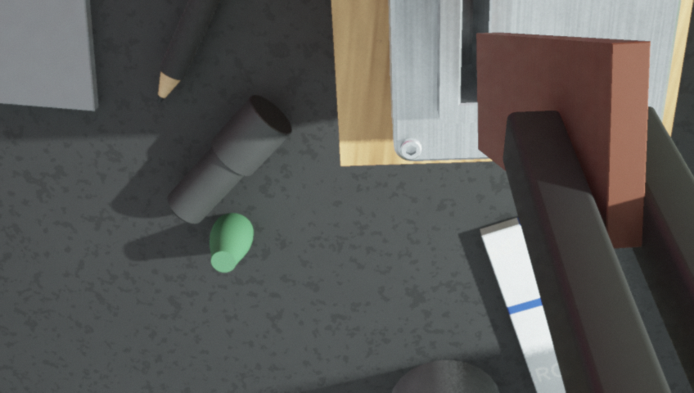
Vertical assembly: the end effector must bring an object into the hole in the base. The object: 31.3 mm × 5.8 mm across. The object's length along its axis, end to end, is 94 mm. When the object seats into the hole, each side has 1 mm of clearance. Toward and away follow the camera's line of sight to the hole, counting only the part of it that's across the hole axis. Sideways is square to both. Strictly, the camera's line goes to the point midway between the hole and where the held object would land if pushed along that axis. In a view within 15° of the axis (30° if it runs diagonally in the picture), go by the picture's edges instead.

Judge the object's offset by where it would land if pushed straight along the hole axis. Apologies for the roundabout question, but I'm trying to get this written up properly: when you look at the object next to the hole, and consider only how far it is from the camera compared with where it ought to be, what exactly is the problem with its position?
It's too far from the camera
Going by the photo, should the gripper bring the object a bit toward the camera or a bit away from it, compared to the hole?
A bit toward the camera, 6 mm.
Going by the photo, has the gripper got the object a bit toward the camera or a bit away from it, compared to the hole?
A bit away from the camera, 6 mm.
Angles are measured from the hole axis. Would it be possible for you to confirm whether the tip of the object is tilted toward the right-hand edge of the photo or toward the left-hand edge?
It is tilted toward the left-hand edge.
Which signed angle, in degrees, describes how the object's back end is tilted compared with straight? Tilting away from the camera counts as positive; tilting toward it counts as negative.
-12°
